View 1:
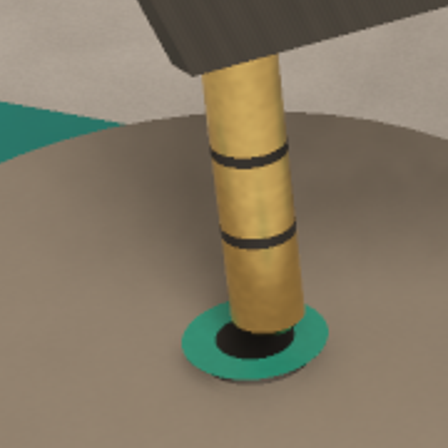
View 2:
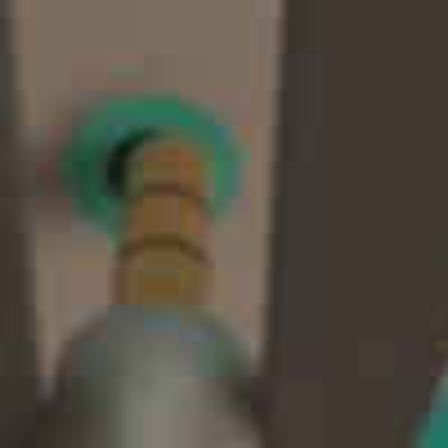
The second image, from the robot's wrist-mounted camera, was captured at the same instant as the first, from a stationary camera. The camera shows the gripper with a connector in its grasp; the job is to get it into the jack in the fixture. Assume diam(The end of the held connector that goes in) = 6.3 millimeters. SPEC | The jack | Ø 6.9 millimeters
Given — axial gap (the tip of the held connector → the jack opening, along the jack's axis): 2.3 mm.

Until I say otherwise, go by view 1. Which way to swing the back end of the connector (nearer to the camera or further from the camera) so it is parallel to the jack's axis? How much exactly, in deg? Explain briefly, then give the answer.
If it were straight, the connector would be seen about 57° from end-on
It's seen about 59° from end-on
Its back end leans 59 - 57 = 2° further from the camera, so its leading end points nearer to the camera
Answer: Nearer, 2°
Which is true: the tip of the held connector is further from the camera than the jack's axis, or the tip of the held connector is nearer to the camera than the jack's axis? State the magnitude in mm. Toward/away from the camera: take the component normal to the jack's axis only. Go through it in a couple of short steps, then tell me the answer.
View 1: leading end at [269, 322], jack at [255, 337]
View 2: leading end at [169, 166], jack at [152, 171]
Let g be the gap along the axis, d the offset away from view 1's camera, and s the offset to the right in view 1
s ≈ 1.4 mm
In view 1 it looks 1.1 mm out along the axis: 0.83 g + 0.56 d = 1.1
In view 2 it looks 1.3 mm across the axis (right is positive): -0.99 d - 0.16 s = 1.3
Solving: g = 2.4 mm, d = -1.5 mm
Answer: Nearer, 1.5 mm
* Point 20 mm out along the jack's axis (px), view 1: [229, 134]
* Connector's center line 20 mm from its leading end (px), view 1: [245, 111]
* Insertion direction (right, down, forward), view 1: [0.03, 0.76, 0.65]
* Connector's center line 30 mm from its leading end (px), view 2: [155, 390]
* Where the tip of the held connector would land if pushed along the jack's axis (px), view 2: [169, 152]
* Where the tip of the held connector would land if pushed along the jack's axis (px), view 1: [271, 345]
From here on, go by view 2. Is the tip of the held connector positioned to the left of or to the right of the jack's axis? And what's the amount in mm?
Right, 1.3 mm
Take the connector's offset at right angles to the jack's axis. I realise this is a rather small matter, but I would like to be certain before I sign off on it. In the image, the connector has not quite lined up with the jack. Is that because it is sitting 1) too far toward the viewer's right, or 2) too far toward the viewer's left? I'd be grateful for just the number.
1
